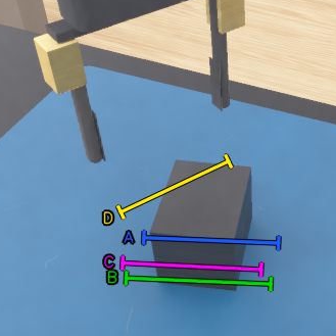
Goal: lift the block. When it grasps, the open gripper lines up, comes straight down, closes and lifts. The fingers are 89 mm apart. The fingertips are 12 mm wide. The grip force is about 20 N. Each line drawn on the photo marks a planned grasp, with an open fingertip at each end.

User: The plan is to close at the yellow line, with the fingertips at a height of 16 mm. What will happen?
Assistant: The fingers miss it, and close on air.
